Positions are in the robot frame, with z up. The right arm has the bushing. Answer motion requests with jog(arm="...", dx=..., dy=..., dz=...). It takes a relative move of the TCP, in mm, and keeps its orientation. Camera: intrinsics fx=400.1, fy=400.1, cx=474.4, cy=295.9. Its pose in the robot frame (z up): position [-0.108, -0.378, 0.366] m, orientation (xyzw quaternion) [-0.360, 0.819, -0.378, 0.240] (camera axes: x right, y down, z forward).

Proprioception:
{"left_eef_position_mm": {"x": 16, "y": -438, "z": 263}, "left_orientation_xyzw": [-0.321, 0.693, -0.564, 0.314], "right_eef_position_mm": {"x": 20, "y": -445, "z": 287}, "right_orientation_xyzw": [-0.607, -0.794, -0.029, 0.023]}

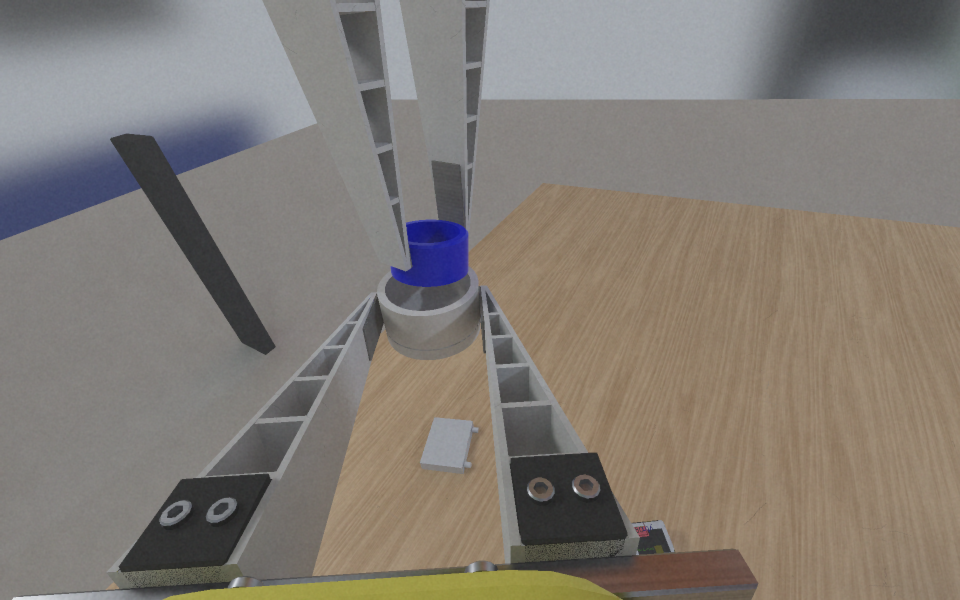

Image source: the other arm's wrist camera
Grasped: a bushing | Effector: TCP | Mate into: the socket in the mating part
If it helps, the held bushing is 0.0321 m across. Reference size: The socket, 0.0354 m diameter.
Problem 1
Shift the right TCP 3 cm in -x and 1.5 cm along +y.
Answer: jog(arm="right", dx=-30, dy=15, dz=0)
